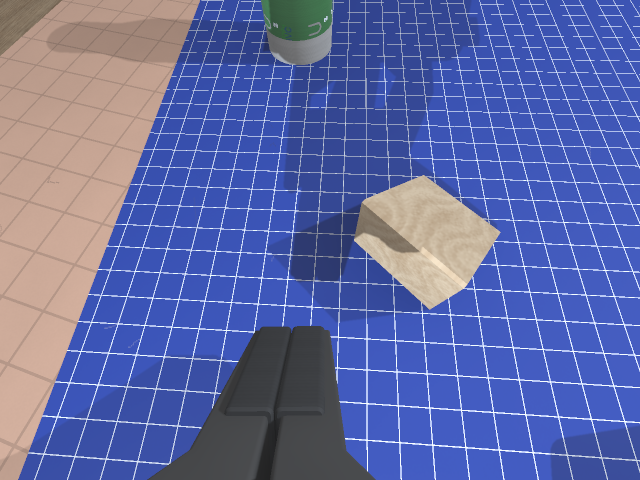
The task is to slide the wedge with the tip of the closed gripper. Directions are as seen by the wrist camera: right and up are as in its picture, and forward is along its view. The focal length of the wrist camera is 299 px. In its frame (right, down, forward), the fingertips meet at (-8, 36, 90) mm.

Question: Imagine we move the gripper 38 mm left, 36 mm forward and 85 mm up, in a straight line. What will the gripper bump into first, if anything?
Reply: Nothing

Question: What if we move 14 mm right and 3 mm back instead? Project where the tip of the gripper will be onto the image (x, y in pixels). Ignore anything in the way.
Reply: (340, 362)

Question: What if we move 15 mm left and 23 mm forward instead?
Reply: (258, 335)

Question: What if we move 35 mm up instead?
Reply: (293, 242)

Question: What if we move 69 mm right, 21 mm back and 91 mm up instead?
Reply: (585, 0)
